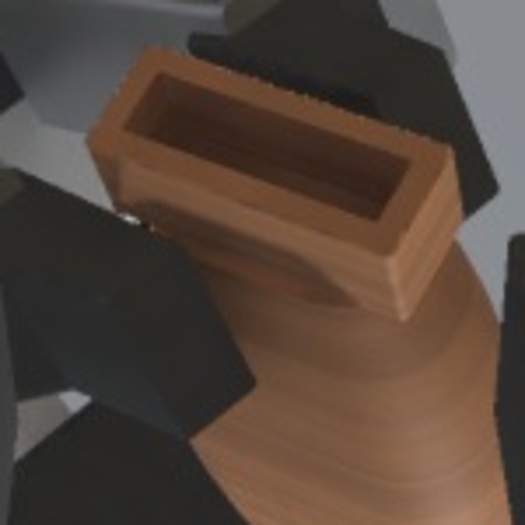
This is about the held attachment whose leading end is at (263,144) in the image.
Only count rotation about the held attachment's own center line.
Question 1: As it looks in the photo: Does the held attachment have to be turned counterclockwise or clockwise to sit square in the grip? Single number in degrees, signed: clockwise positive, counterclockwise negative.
+19
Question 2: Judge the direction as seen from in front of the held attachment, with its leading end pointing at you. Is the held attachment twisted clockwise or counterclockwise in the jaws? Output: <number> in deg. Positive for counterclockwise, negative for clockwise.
+19
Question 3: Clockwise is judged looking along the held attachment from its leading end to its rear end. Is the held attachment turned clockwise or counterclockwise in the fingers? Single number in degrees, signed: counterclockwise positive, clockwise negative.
+19
